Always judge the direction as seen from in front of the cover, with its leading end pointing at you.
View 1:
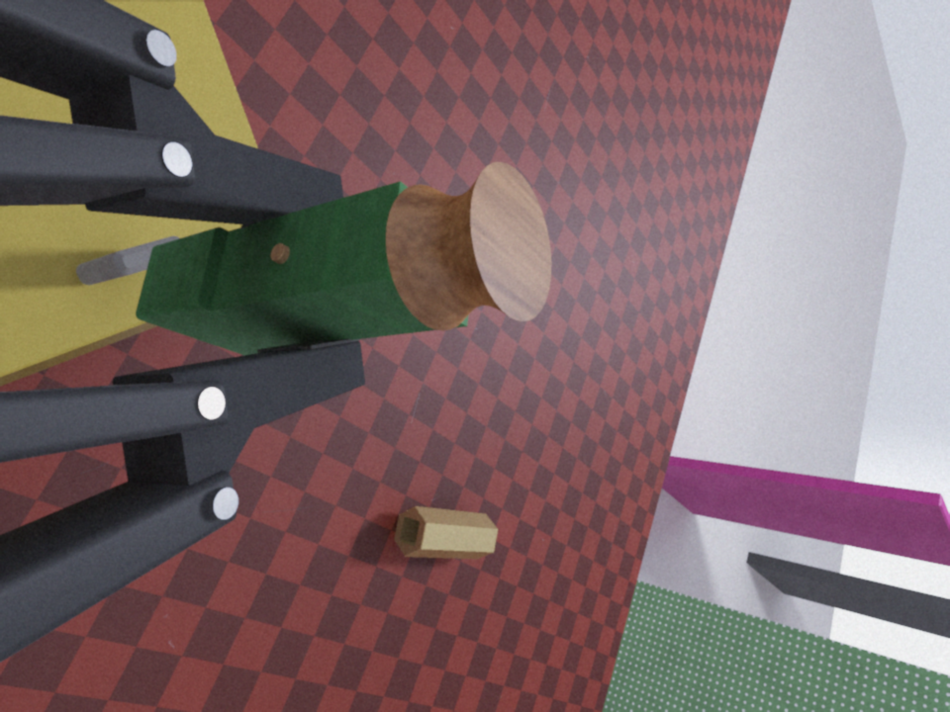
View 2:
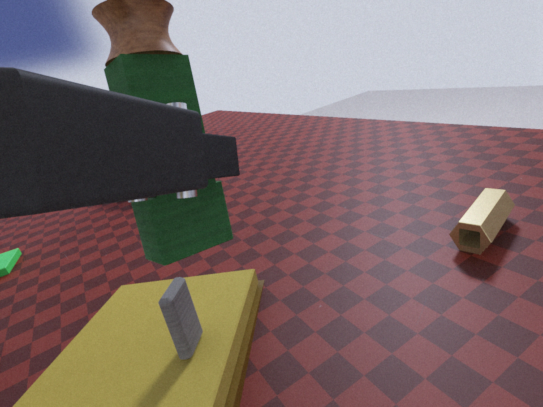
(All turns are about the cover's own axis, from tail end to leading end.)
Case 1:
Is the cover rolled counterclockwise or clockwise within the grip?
Counterclockwise
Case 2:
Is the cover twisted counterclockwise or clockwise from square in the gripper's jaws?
Counterclockwise
